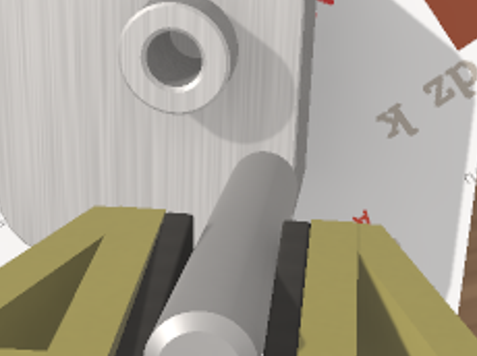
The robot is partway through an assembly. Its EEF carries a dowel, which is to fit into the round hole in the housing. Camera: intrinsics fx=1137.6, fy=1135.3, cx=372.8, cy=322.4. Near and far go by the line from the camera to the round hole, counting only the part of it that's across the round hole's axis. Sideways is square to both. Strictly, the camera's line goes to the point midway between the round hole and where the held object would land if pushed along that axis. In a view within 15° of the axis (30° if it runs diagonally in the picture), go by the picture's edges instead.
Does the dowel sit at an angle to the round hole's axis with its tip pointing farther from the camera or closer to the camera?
farther
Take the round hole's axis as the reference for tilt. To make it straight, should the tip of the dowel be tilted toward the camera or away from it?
The tip should be tilted 8° toward the camera.
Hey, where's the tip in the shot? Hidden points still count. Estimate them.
(264, 182)
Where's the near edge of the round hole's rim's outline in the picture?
(185, 36)
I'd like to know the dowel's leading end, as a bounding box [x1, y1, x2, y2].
[240, 158, 288, 206]
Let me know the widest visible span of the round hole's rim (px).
58 px
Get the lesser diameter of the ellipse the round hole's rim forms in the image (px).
53 px
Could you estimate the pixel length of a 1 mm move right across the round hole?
9.0
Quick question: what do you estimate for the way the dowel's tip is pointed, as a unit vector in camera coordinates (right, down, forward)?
[-0.02, -0.32, 0.95]
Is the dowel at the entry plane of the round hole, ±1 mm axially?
no
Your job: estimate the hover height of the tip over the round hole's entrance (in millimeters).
31.9 mm
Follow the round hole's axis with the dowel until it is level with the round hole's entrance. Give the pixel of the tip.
(297, 89)
